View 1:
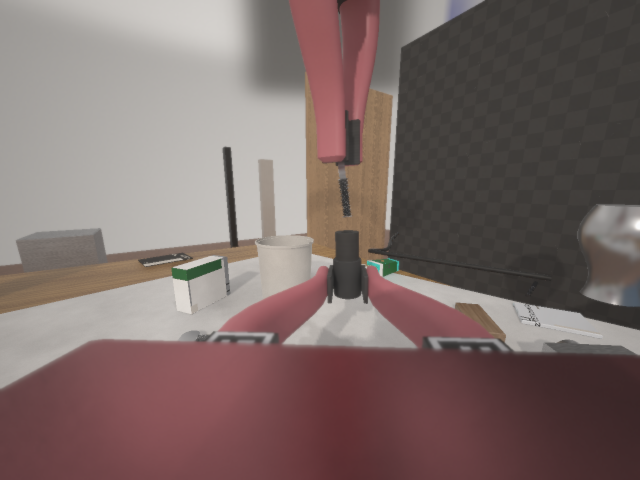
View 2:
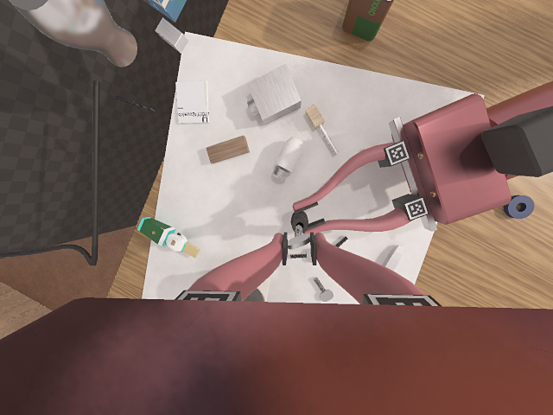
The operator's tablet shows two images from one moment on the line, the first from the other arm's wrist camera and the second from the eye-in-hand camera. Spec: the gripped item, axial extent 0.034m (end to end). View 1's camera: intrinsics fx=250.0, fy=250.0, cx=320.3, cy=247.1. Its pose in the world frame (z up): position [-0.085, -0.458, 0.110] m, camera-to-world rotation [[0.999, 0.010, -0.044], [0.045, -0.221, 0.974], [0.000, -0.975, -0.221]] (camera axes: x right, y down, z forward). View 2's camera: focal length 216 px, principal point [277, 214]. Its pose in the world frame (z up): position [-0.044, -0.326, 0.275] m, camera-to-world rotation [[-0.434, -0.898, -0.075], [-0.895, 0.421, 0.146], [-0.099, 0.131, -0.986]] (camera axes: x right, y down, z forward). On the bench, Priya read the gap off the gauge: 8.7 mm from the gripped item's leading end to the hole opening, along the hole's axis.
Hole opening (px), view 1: [346, 231]
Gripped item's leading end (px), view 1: [347, 216]
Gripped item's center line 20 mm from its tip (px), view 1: [343, 182]
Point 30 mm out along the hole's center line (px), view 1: [346, 179]
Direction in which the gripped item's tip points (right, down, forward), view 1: [0.14, 0.98, 0.16]
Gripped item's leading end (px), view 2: [298, 228]
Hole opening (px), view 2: [299, 226]
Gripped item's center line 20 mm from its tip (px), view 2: [298, 237]
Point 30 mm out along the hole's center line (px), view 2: [300, 234]
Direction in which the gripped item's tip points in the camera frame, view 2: [0.09, -0.28, 0.96]
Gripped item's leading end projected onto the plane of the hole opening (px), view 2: [298, 226]
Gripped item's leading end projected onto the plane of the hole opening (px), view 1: [347, 231]
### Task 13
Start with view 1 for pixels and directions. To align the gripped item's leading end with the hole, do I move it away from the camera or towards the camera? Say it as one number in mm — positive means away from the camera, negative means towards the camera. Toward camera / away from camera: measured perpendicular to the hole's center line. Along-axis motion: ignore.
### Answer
-1
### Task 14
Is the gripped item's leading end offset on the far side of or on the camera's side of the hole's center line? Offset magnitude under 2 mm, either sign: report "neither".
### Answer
neither
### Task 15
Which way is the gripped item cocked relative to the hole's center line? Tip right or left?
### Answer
Right
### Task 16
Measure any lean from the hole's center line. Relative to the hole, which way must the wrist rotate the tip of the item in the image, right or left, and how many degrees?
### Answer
Left, 6.3 degrees
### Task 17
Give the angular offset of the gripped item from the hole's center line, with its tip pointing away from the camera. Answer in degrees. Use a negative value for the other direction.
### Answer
-2.5
